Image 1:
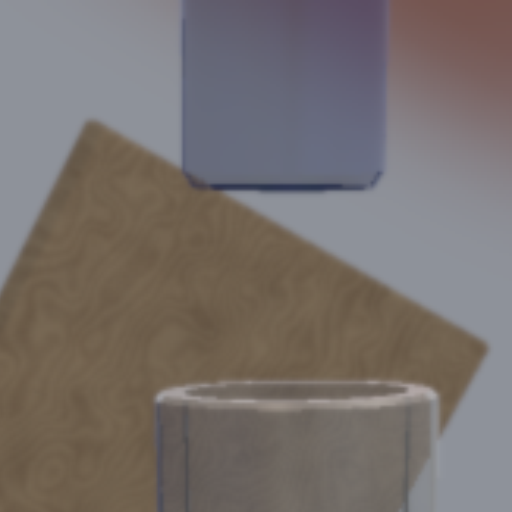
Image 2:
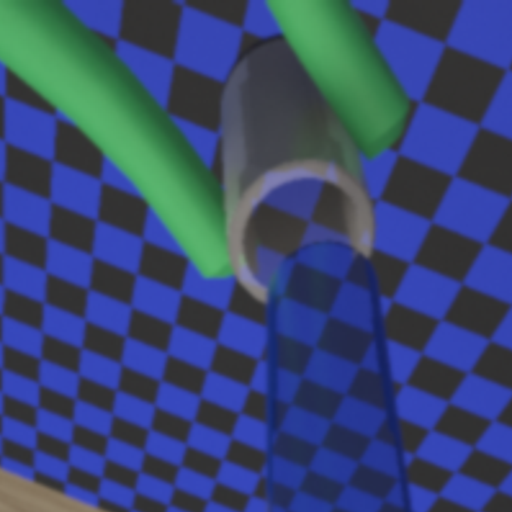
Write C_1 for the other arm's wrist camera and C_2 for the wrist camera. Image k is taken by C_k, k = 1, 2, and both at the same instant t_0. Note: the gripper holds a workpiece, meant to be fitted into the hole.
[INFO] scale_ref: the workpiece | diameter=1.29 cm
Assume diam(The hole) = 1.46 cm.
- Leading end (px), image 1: (283, 187)
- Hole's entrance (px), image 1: (296, 390)
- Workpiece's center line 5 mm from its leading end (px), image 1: (283, 106)
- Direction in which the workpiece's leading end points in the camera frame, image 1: [0.00, 0.95, 0.30]
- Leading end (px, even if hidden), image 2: (321, 293)
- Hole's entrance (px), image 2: (301, 239)
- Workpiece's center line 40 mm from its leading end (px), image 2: (336, 487)
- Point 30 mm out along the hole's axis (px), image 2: (320, 365)
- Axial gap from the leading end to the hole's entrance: 0.0128 m
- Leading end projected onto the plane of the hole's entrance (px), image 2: (313, 244)
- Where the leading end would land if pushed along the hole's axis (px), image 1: (284, 388)
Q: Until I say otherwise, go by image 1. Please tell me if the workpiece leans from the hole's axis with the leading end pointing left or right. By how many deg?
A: Left, 1.0°
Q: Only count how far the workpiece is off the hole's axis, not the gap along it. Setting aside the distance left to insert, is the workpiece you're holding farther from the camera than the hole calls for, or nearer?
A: Farther
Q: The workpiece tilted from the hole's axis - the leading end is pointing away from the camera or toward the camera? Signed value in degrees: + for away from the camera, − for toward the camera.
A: 3.0
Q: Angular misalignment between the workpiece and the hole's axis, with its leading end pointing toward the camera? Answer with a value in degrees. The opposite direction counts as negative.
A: -3.0
